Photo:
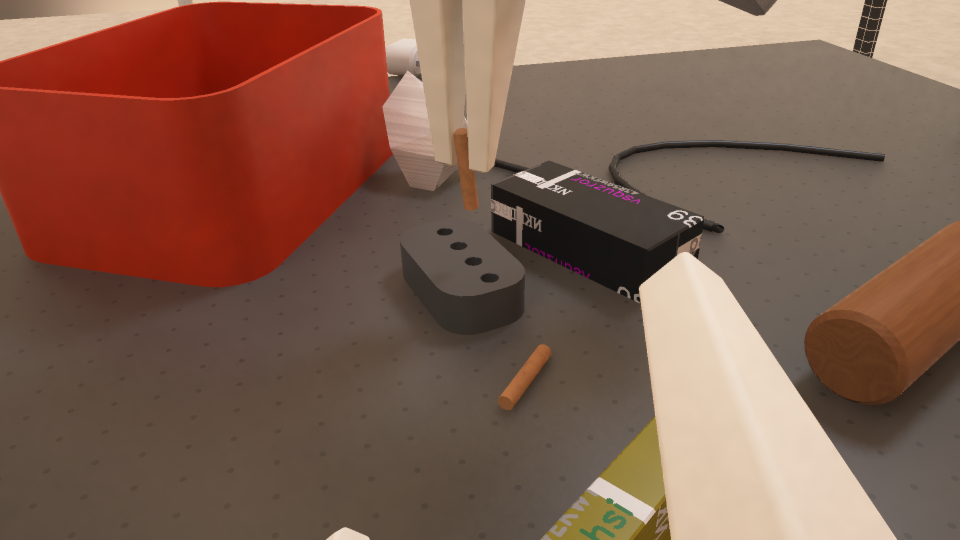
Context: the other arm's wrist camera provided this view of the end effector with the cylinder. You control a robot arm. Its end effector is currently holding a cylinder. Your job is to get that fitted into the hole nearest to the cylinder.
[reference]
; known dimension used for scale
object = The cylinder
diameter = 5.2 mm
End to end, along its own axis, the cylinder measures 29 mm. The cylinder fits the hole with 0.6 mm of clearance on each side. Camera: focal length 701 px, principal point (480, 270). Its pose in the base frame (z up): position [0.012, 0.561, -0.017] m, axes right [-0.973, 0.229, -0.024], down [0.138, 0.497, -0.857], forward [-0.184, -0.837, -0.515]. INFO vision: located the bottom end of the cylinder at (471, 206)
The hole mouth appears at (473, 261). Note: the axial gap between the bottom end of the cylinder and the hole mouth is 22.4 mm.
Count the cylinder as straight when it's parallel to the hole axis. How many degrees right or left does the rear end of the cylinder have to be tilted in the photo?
5° right.
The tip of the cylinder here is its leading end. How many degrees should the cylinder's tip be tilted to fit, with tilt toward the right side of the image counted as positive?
-5°
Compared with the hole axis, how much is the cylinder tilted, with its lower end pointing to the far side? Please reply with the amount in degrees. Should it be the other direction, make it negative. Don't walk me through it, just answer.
5
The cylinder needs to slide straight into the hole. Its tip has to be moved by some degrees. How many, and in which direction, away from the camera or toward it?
5 degrees, toward the camera.
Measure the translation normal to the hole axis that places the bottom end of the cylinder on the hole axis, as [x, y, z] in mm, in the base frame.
[-0.1, -0.1, 0.0]
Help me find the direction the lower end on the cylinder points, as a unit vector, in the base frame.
[-0.11, -0.06, -0.99]
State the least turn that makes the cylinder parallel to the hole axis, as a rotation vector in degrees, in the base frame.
[4, -6, 0]
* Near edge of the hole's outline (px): (473, 265)
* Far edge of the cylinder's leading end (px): (471, 202)
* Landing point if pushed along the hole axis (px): (473, 261)
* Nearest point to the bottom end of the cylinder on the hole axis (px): (471, 206)
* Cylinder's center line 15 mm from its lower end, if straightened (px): (470, 167)
